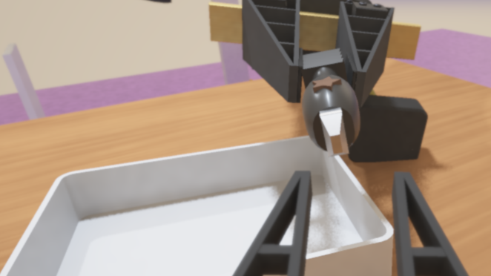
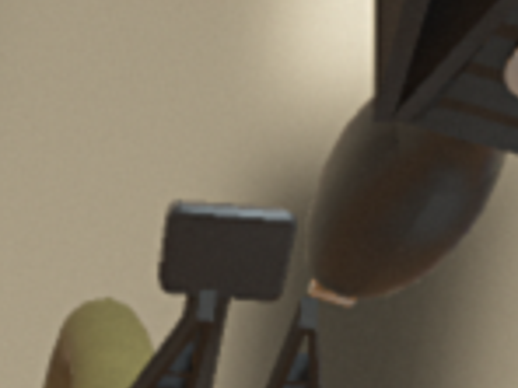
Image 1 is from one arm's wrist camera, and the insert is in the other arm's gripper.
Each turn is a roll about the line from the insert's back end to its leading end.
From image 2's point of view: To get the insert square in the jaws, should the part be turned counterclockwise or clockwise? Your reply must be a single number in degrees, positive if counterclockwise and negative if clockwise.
16
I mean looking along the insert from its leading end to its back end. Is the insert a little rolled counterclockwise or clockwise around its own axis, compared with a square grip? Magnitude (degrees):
Counterclockwise, 16°
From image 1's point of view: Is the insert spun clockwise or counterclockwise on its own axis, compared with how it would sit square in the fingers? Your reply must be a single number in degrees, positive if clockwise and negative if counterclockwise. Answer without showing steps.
-16
